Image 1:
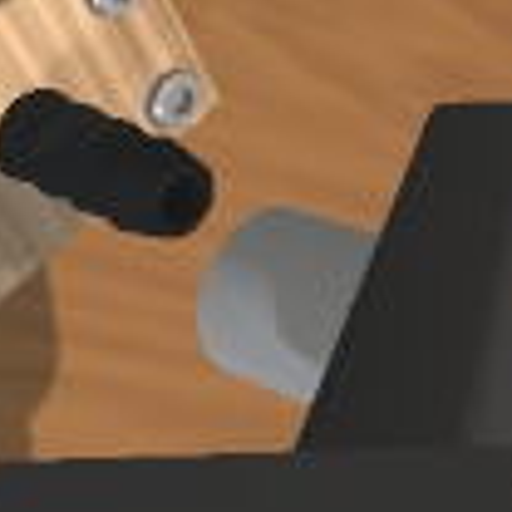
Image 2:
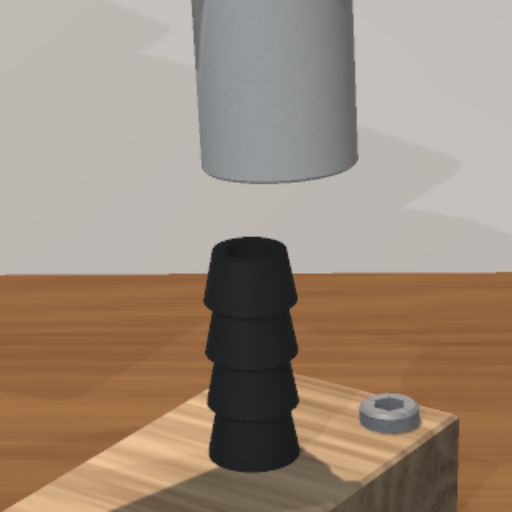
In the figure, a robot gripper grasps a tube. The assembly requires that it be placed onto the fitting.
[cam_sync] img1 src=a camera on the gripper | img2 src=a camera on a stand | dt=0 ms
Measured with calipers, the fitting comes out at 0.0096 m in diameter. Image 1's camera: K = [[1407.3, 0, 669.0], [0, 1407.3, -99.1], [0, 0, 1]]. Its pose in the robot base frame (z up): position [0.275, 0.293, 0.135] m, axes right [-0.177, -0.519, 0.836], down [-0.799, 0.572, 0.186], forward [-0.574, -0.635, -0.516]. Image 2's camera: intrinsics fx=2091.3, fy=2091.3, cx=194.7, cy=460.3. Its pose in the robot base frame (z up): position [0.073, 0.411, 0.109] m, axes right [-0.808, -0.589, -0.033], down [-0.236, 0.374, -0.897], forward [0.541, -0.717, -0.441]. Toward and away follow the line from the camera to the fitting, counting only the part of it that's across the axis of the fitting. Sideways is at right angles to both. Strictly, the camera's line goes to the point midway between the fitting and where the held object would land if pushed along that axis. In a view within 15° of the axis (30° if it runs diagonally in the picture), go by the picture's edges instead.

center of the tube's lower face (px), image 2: (279,165)
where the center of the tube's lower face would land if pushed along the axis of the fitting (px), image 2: (281,265)
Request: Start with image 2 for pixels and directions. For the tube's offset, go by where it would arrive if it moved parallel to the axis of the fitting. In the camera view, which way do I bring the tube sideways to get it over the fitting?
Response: To the left
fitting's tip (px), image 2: (249,249)
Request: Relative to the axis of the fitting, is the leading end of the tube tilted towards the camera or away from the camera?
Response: towards
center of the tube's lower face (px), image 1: (262,288)
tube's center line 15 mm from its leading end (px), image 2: (272,7)
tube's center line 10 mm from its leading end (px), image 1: (342,316)
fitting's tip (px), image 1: (182,200)
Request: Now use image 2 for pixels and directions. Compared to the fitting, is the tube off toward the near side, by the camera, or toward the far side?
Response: Toward the near side, 4.6 mm.
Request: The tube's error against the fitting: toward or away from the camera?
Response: Toward
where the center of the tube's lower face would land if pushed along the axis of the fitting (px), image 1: (187,252)
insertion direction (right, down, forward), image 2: [0.03, 0.90, 0.44]
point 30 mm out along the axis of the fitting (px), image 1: (424,308)
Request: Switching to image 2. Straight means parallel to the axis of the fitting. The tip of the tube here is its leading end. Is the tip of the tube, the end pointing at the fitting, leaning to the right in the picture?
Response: Yes
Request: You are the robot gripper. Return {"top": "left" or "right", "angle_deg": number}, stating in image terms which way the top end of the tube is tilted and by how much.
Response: {"top": "left", "angle_deg": 1.7}
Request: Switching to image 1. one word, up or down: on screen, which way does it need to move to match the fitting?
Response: up
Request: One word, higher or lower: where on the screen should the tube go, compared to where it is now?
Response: higher
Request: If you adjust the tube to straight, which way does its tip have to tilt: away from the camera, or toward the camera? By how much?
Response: Toward the camera, 2.5 degrees
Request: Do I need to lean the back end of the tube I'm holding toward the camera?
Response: No.
